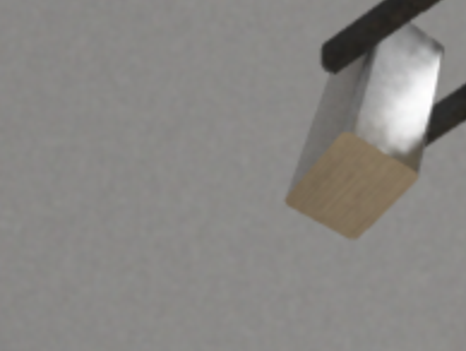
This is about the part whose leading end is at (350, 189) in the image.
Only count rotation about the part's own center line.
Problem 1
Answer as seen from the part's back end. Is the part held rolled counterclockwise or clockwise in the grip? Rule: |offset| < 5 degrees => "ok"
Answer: clockwise
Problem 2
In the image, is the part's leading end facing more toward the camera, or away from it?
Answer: toward
